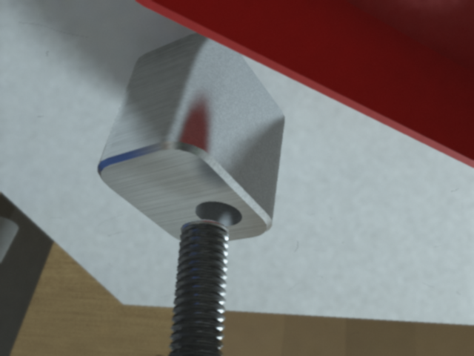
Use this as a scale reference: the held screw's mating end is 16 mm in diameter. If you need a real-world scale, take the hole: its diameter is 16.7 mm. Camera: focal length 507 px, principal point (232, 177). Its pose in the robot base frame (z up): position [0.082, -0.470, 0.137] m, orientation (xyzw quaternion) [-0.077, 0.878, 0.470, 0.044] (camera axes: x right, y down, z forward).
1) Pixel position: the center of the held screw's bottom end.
(205, 229)
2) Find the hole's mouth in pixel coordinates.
(218, 214)
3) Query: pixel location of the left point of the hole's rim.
(195, 209)
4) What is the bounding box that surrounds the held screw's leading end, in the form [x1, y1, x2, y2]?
[182, 219, 227, 237]
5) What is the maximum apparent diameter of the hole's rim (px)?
48
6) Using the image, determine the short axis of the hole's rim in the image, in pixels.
24
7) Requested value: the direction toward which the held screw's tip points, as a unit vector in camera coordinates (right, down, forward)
[0.04, -0.87, 0.49]
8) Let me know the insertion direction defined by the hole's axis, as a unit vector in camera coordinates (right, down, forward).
[0.15, -0.82, 0.55]
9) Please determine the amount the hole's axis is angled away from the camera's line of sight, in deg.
61
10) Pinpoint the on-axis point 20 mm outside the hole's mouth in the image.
(208, 266)
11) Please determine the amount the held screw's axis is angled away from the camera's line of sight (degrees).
66
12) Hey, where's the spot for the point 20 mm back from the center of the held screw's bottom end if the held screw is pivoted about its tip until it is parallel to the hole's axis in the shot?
(193, 287)
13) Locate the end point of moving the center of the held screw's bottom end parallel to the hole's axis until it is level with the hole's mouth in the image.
(211, 200)
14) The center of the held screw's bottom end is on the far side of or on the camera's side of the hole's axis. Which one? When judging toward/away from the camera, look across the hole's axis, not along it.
Camera's side
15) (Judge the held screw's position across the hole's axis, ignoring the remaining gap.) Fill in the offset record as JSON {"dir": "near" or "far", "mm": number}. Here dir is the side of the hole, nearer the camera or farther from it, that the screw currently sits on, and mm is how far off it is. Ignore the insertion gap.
{"dir": "near", "mm": 8.4}
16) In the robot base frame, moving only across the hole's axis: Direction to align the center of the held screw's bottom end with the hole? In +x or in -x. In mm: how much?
3.1 mm -x
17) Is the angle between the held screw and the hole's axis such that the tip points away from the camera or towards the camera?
Towards
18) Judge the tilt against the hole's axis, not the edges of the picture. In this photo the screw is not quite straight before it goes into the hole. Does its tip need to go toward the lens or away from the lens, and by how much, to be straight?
Away from the lens, 4°
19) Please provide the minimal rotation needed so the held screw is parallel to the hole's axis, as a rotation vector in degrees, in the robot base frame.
[4, 7, 0]
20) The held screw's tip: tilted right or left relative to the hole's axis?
Left
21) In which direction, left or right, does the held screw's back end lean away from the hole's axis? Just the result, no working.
Right
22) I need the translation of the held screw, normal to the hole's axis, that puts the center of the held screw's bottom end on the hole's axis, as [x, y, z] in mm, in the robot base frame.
[-3.1, 8.6, 0.0]
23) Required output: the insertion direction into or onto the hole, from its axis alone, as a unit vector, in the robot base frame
[0.00, 0.00, -1.00]
